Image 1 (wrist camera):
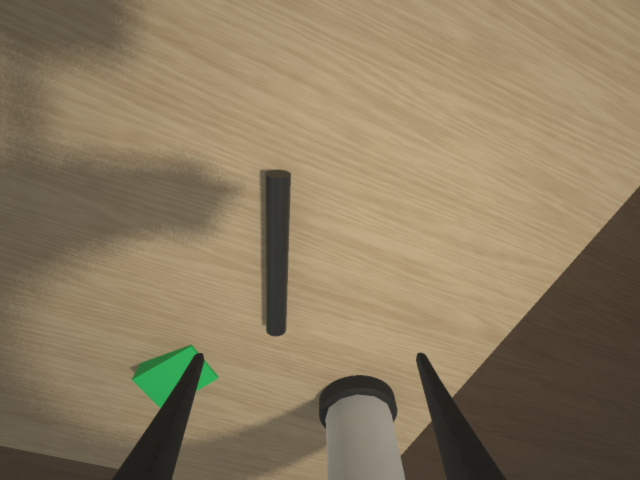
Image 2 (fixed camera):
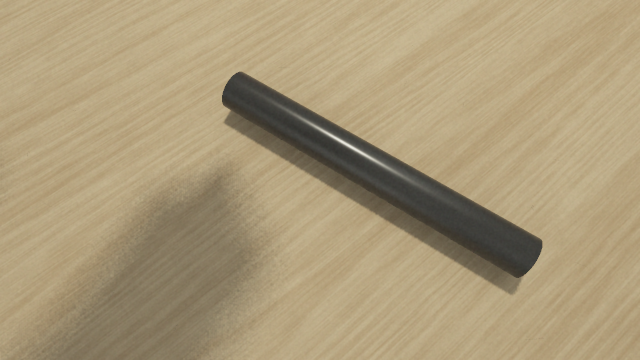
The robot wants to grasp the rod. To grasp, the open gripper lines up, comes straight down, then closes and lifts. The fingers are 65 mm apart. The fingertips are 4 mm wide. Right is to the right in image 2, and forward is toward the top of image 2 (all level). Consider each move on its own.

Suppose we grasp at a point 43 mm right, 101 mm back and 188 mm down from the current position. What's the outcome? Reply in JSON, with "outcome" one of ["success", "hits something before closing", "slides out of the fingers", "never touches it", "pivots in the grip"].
{"outcome": "hits something before closing"}

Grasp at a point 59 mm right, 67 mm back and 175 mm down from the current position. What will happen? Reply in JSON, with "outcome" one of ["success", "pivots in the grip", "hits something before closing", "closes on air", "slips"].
{"outcome": "closes on air"}

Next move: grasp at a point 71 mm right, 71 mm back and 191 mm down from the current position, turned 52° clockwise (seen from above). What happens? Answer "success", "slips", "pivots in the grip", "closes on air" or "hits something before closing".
slips
